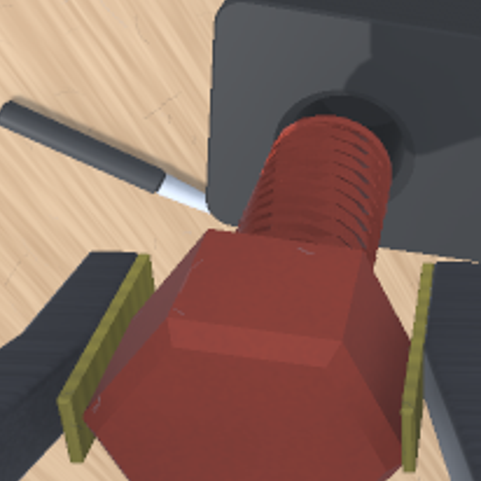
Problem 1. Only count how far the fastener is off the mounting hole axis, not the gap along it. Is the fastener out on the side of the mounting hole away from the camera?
No
